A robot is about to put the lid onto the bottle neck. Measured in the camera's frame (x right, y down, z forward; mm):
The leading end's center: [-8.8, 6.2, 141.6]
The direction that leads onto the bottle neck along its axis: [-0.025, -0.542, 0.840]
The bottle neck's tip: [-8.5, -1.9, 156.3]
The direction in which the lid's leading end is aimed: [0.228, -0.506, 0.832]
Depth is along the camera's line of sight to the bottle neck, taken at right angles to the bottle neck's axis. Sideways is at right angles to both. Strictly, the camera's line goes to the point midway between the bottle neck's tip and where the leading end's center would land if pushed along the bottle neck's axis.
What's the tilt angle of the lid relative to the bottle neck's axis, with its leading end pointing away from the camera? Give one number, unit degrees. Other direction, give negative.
+1
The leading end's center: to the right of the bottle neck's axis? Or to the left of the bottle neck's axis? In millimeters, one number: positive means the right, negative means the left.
-1
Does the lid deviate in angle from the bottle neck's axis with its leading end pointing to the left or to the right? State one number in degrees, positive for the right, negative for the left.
+15
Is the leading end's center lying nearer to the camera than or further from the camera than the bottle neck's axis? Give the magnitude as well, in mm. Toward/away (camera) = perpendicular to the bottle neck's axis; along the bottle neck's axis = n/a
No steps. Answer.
nearer, 1 mm
